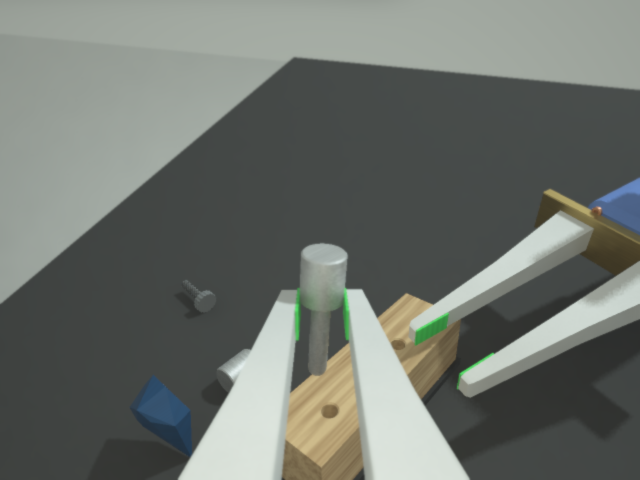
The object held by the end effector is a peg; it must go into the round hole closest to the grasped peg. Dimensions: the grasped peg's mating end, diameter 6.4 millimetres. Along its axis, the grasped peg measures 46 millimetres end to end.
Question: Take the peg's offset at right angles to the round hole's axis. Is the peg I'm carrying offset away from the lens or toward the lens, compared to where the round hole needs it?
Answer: It's offset toward the lens.

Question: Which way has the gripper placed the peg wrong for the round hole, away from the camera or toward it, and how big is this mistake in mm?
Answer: Toward the camera, 5 mm.

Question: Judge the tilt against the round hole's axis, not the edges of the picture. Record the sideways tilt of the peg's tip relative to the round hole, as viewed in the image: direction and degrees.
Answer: Left, 6°

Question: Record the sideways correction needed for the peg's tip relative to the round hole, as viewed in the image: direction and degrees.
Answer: Right, 6°

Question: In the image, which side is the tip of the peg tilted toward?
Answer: Left

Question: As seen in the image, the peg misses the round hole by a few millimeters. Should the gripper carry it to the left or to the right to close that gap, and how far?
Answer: To the right, 4 mm

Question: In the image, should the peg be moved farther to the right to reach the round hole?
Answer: Yes

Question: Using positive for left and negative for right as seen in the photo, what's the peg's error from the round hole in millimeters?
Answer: +4 mm

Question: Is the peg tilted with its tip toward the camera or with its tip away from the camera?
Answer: It's tilted 5° with its tip toward the camera.
